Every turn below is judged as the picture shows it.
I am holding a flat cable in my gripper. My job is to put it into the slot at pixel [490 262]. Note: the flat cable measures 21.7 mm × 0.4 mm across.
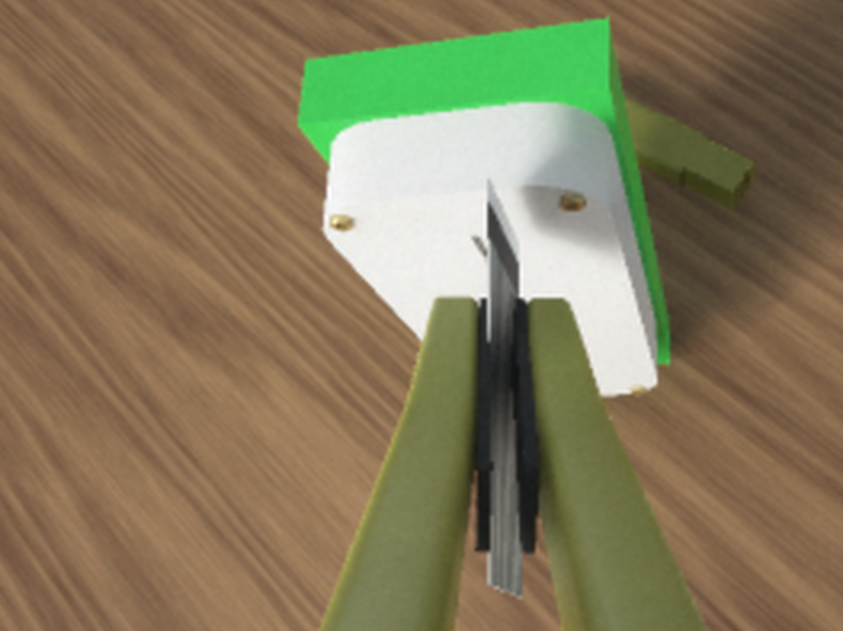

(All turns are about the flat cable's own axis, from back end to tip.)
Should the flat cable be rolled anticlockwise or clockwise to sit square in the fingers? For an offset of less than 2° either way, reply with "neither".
clockwise

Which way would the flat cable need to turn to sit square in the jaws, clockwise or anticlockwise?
clockwise
